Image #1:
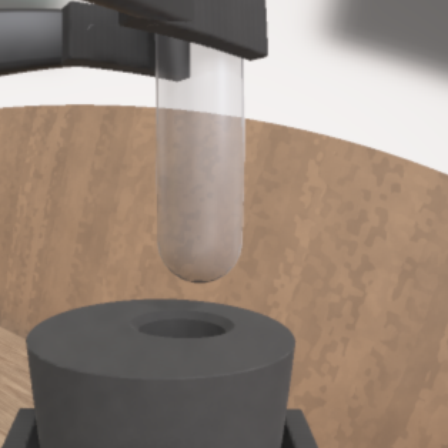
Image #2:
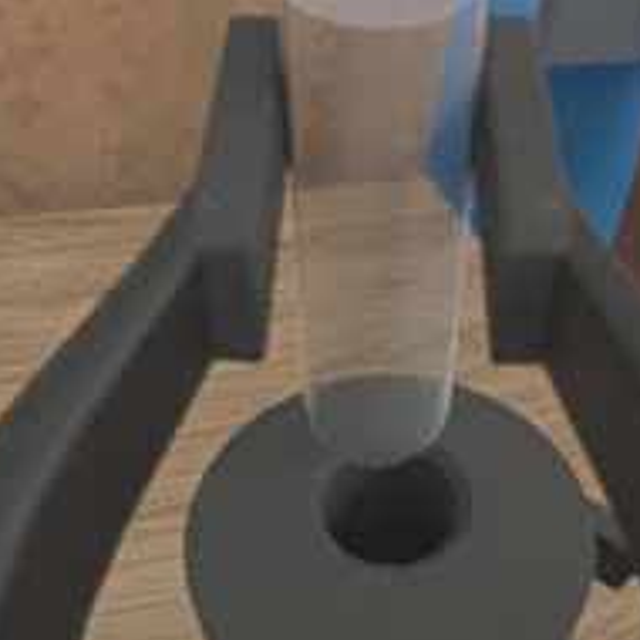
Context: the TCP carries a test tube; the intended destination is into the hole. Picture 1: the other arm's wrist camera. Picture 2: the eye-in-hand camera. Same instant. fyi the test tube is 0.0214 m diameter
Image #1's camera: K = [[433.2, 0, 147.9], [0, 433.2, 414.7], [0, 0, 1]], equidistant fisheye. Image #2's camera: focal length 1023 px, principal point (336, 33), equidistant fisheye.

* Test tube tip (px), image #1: (198, 281)
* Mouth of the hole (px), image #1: (182, 322)
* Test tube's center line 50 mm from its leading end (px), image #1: (200, 90)
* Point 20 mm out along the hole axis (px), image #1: (183, 243)
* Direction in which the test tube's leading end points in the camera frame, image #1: [0.01, 0.89, 0.46]
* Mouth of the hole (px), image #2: (390, 500)
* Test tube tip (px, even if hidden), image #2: (376, 432)
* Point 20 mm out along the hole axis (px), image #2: (393, 434)
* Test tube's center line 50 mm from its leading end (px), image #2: (379, 208)
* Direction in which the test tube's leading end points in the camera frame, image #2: [0.02, 0.82, 0.57]
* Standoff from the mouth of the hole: 9.4 mm
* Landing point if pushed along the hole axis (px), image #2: (376, 463)
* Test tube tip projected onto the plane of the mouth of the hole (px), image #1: (197, 316)
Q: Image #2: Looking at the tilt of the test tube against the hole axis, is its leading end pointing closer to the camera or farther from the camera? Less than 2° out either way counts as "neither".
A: neither
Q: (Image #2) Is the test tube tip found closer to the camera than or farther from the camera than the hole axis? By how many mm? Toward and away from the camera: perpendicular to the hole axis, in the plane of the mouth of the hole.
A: Farther, 7.0 mm
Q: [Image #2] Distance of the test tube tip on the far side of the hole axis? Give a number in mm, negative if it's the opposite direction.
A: 7.0
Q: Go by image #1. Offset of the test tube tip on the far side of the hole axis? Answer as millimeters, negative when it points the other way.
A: 6.3
